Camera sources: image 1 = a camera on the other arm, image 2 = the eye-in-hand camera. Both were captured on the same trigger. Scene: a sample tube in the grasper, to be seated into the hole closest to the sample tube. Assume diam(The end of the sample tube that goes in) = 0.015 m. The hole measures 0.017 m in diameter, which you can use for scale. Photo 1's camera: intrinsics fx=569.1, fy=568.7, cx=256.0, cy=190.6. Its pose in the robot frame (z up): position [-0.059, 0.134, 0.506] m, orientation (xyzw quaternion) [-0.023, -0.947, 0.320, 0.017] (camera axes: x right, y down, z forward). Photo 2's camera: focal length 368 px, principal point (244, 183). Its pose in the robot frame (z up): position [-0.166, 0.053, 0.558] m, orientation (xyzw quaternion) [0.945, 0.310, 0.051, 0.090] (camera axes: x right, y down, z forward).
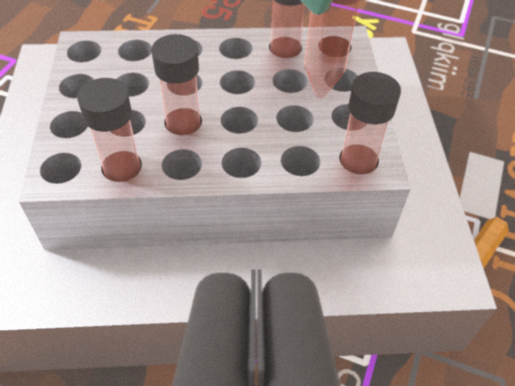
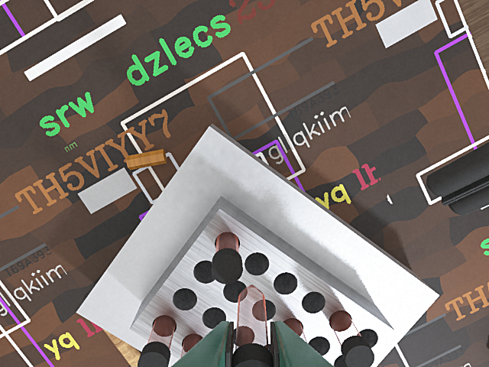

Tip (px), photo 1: (320, 95)
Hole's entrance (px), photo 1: (300, 160)
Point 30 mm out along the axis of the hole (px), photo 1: (306, 109)
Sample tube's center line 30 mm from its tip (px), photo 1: (331, 25)
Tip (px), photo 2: (251, 287)
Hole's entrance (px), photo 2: (256, 264)
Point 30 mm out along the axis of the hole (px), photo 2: (260, 284)
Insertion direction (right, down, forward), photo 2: [-0.04, -0.20, 0.98]
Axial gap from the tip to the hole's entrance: 34.6 mm
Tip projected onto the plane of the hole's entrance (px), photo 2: (248, 263)
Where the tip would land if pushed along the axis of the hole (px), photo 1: (311, 155)

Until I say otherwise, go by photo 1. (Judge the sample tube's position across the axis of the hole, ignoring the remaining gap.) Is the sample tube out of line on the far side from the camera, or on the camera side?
On the far side from the camera, 3.9 mm.

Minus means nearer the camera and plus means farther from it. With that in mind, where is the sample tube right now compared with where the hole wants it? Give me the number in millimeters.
+3.9 mm

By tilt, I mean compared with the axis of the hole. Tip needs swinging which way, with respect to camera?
Away from the camera.

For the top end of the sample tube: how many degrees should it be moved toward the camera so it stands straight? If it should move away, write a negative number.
+4°

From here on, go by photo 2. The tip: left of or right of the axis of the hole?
Left

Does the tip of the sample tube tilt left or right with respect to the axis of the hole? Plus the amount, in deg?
Right, 3°
